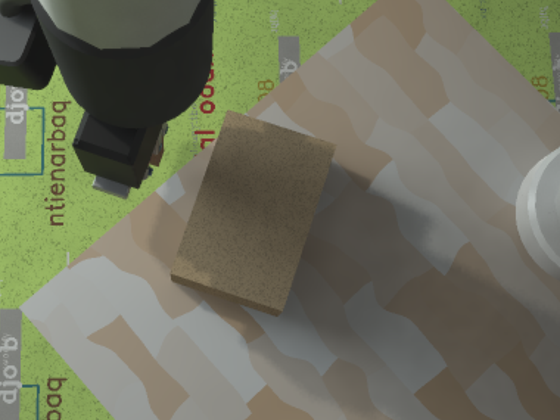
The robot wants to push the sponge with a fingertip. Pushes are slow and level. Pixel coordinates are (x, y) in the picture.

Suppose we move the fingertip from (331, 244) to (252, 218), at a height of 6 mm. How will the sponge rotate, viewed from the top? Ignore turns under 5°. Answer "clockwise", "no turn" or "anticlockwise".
no turn
